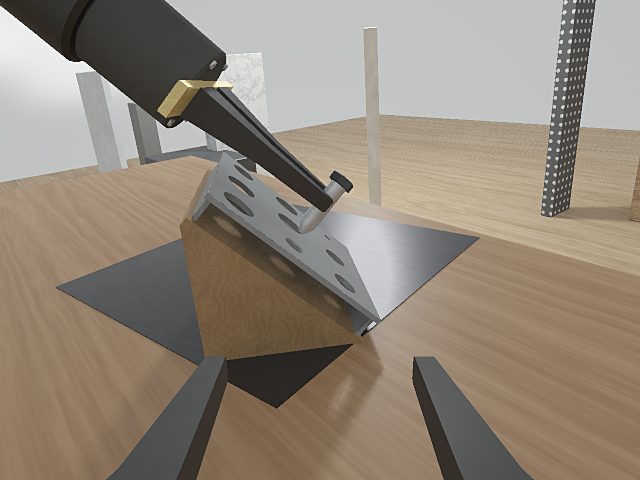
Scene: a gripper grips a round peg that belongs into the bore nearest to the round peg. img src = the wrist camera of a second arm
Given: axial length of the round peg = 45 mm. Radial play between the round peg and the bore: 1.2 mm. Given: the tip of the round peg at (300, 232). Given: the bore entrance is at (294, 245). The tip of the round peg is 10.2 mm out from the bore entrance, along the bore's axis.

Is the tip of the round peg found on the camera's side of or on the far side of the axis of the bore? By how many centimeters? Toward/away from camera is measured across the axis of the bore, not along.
Can't tell exactly from this view: probably between 1.00 cm to the camera's side and 0.20 cm to the far side. A closer look or another angle would help.
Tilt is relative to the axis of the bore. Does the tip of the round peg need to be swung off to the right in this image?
No.
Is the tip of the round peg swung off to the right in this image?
Yes.
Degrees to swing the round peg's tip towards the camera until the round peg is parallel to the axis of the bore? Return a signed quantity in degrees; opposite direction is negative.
-10.6
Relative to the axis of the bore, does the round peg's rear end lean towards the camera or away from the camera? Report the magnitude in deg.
Away, 10.6°
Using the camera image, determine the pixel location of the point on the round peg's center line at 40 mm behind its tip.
(339, 184)
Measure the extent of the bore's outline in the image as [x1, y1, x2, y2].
[286, 238, 302, 252]
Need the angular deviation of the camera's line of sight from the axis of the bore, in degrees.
76.0°
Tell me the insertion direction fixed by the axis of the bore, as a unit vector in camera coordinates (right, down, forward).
[-0.65, 0.74, 0.20]
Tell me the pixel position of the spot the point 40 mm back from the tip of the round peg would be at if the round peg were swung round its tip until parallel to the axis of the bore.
(341, 185)
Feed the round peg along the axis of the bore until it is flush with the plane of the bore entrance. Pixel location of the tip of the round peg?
(290, 244)
